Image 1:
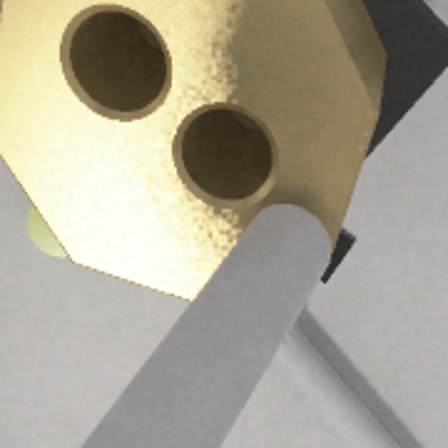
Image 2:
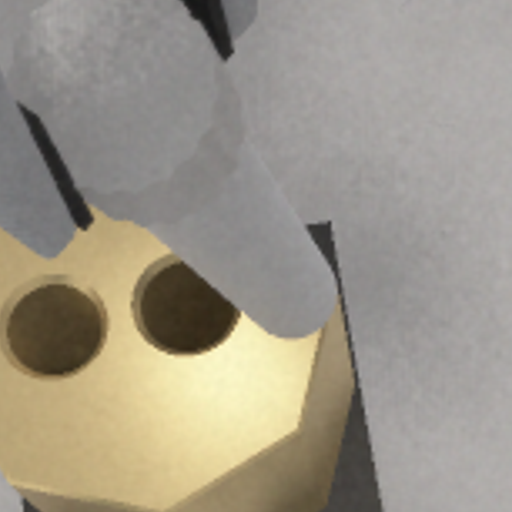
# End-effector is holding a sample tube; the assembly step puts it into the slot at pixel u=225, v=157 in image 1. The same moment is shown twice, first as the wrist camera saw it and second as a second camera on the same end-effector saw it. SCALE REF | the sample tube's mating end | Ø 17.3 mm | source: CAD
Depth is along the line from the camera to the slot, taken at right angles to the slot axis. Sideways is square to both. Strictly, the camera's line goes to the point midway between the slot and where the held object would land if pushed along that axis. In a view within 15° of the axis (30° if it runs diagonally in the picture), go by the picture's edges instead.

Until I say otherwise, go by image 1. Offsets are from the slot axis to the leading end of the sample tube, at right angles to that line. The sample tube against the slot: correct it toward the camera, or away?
toward the camera
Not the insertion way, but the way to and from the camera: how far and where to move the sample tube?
9.0 mm closer to the camera
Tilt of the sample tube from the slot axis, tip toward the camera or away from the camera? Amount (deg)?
10 deg toward
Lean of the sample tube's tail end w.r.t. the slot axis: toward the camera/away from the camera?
away
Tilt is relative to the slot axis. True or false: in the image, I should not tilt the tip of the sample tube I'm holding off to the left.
False
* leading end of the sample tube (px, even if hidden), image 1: [292, 241]
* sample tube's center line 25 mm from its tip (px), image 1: [251, 302]
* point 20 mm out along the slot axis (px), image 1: [208, 190]
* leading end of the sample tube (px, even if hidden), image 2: [291, 293]
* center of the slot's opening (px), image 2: [186, 303]
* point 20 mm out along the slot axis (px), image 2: [166, 257]
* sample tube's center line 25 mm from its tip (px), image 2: [269, 267]
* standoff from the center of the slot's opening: 3.6 mm
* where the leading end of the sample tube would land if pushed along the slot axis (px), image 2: [293, 301]
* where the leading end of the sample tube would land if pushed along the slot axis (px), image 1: [293, 235]
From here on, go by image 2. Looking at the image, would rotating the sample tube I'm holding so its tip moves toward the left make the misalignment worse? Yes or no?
No
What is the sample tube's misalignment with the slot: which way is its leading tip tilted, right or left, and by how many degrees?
Right, 7 degrees
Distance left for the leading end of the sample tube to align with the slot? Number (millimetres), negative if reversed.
+19.1
